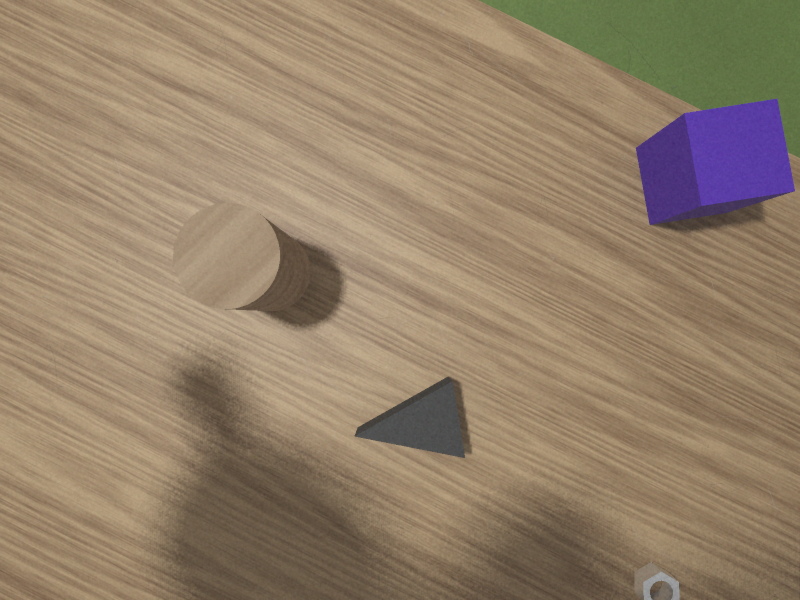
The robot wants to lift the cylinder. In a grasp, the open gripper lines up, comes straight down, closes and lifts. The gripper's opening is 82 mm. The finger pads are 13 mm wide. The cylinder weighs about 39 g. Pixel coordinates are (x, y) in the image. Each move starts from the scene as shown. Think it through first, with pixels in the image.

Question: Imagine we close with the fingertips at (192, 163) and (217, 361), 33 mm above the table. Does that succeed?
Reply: Way in: clear.
The fingers overlap it by 24 mm from their tips.
They meet a corner or a slope.
That's too steep for friction to hold.
Answer: No.

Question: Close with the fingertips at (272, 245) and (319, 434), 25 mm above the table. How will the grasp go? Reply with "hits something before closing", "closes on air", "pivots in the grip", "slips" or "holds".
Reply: Way in: a finger hits the cylinder at (248, 207).
Answer: hits something before closing
